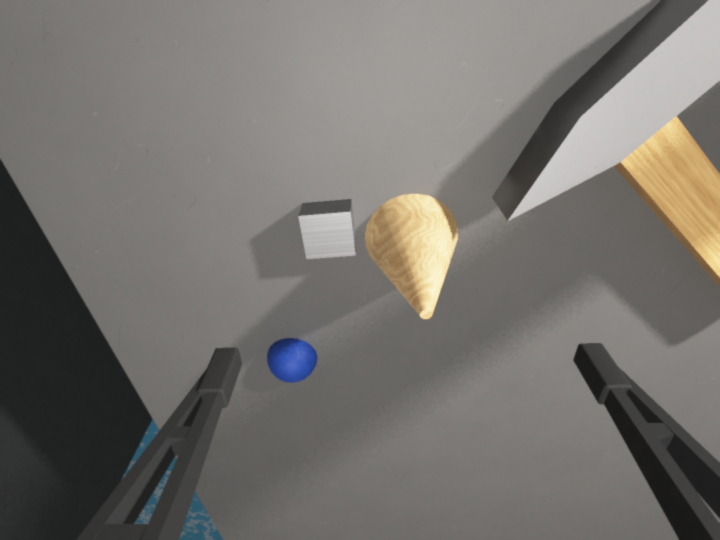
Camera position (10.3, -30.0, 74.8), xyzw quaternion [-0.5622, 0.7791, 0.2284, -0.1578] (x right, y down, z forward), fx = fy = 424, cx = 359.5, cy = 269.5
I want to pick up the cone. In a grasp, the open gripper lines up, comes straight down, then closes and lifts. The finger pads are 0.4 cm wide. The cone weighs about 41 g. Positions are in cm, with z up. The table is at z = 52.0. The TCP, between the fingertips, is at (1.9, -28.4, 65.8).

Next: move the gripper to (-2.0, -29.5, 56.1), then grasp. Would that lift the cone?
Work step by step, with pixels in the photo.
Open fingertips: (339, 272) and (522, 269)
Their height above the table: 4.1 cm
Way in: clear.
The fingers overlap it by 3.4 cm from their tips.
Width at the pads: 2.7 cm
Once gripped, the pads press on it about 20° from head-on.
Weight: about 41 g
Center of mass: (414, 254), 0.2 cm horizontally from the middle of where it's gripped
The pads can hold that.
Answer: Yes

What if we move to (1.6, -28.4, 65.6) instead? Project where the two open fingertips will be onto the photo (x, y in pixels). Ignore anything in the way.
(247, 356) and (571, 352)

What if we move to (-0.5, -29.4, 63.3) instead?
(312, 345) and (577, 342)
